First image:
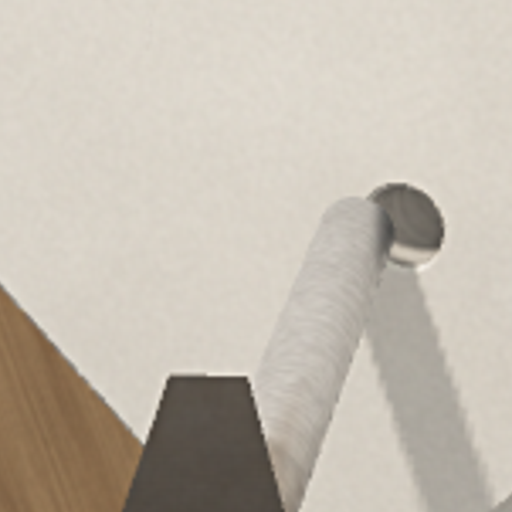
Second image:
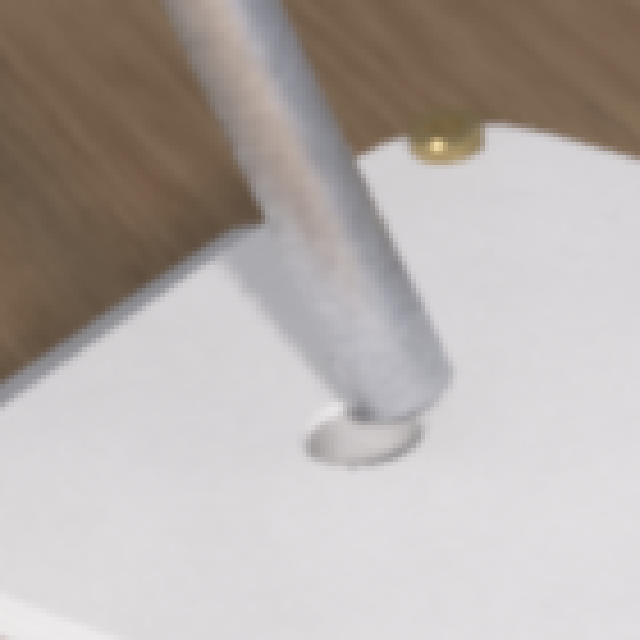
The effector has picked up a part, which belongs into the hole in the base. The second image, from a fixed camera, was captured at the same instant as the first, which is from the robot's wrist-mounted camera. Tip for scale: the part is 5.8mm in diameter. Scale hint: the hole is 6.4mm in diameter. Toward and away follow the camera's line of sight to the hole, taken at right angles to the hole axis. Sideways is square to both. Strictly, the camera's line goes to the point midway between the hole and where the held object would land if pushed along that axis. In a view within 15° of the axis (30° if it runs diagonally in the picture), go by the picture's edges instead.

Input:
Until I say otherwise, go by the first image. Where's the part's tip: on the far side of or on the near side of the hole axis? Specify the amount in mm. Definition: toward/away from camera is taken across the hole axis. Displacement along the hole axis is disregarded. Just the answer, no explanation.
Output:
Far side, 2.0 mm
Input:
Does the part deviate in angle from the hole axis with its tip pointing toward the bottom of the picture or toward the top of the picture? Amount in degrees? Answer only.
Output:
Up, 13°
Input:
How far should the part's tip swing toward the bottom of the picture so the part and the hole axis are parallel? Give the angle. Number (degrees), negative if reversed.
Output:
13
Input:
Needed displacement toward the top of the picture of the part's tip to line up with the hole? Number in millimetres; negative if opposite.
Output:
-1.9
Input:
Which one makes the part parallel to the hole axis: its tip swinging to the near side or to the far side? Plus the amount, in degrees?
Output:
Near side, 10°
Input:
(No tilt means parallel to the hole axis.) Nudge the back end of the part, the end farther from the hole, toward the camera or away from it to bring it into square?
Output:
Away from it
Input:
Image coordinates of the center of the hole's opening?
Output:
(402, 228)
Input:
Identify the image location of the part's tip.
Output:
(358, 229)
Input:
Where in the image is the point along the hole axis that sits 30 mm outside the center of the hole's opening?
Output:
(214, 371)
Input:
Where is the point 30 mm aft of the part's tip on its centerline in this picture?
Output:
(285, 413)
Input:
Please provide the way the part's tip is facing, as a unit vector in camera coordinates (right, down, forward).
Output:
[0.22, -0.39, 0.90]
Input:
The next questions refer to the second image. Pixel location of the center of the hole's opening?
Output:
(364, 431)
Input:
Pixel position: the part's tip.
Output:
(410, 398)
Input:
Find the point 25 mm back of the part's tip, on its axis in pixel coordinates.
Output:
(231, 24)
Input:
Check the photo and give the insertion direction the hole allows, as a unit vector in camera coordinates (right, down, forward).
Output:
[0.06, 0.89, 0.46]
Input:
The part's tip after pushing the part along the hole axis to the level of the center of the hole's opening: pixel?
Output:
(413, 426)
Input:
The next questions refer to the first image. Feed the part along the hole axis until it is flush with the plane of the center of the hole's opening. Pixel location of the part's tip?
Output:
(368, 221)
